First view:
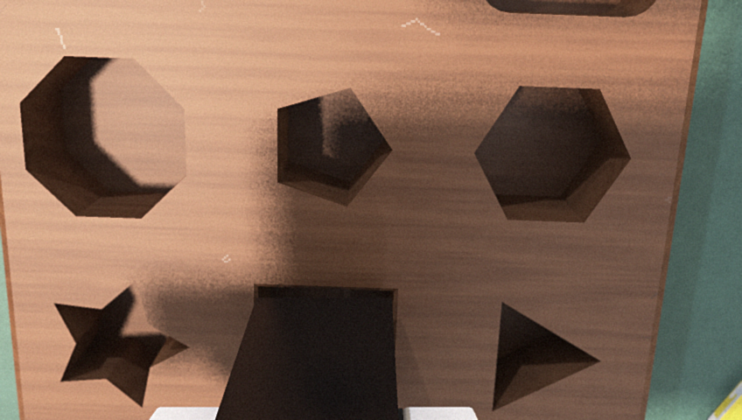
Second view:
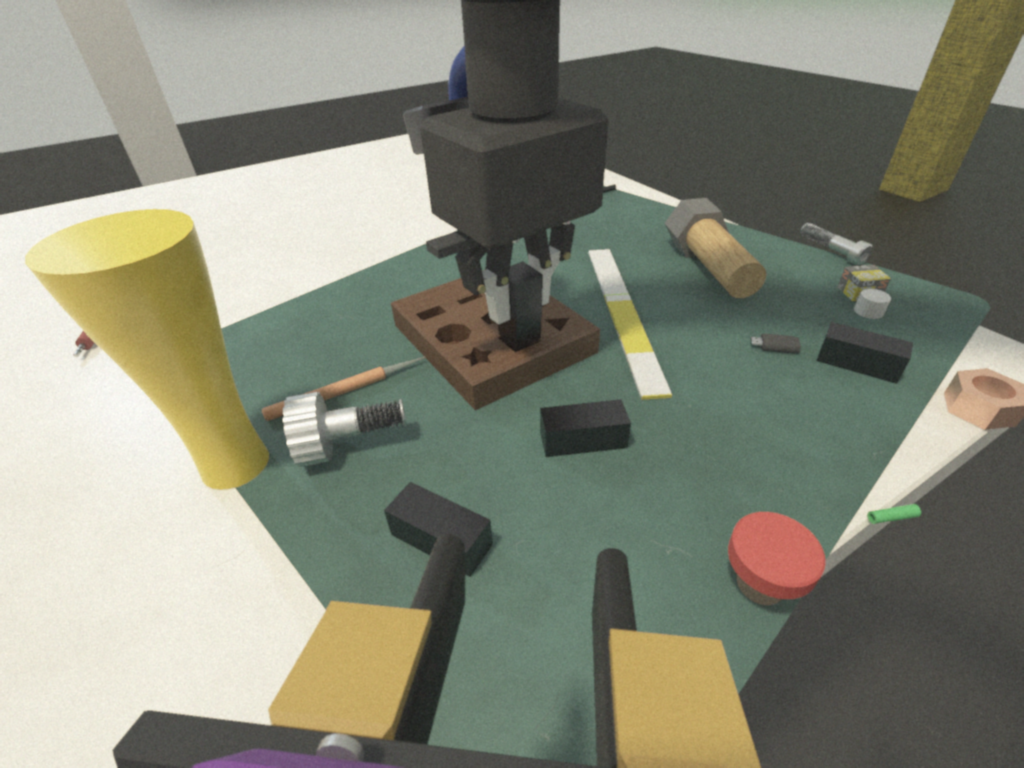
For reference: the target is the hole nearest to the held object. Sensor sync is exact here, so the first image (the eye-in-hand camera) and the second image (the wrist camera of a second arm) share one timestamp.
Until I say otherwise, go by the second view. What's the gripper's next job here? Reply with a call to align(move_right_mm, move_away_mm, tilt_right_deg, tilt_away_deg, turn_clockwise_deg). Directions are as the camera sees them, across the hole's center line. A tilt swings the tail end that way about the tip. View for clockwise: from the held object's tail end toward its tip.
align(-0.2, -0.2, -1, 2, 2)
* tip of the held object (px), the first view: (325, 358)
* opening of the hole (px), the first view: (324, 352)
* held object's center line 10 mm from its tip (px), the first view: (321, 395)
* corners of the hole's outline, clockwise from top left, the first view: (257, 287), (394, 292), (388, 413), (258, 409)
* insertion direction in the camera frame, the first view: [0.00, -0.27, 0.96]
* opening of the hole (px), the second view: (519, 339)
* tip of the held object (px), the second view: (519, 336)
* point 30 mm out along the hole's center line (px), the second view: (518, 298)
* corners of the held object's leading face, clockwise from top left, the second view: (498, 334), (522, 323), (541, 337), (516, 349)
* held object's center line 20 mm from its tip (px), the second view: (519, 310)
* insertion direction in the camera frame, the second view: [0.03, 0.77, 0.64]
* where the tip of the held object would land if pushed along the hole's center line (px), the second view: (519, 338)
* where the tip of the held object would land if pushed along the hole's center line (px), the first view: (326, 351)
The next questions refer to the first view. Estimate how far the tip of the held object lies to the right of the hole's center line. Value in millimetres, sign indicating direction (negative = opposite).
0.2
